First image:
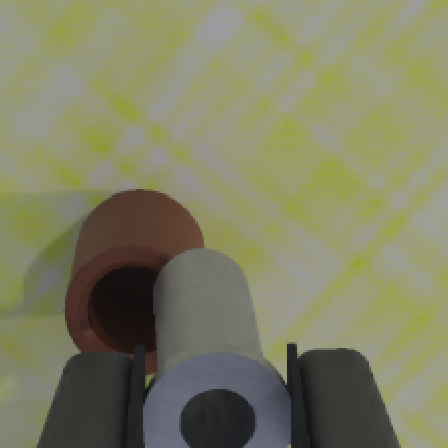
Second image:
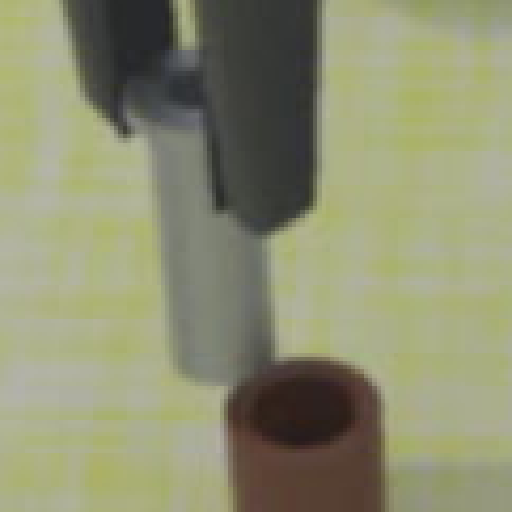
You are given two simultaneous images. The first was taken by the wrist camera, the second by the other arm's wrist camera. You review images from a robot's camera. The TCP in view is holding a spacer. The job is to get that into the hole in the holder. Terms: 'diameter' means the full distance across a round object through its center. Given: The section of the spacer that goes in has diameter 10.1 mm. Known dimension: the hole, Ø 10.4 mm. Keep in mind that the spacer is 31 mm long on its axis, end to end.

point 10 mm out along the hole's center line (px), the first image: (130, 348)
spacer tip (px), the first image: (201, 294)

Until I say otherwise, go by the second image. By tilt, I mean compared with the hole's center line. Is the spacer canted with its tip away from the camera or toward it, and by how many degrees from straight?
Tip toward the camera, 3°
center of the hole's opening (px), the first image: (134, 313)

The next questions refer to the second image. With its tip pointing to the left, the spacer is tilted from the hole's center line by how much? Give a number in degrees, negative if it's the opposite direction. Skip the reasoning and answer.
0

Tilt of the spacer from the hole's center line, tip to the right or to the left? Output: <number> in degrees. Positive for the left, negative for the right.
0
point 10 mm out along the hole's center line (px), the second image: (297, 327)
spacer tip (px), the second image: (223, 353)
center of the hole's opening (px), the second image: (303, 405)
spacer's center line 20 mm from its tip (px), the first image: (211, 373)
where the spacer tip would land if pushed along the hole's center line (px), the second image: (226, 383)
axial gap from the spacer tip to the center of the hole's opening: 4 mm
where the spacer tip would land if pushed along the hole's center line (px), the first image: (201, 281)

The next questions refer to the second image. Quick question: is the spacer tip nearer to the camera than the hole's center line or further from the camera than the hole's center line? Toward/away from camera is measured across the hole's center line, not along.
further

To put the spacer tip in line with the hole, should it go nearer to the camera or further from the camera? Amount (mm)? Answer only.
4 mm nearer
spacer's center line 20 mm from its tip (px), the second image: (208, 183)

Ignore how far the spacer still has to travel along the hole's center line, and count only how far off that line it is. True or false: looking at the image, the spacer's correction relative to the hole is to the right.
True

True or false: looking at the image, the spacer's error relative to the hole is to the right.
False
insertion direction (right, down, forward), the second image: [-0.05, 0.72, 0.69]
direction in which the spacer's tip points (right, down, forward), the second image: [-0.04, 0.76, 0.65]

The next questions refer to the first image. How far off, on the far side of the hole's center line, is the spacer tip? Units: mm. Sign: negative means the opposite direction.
-4
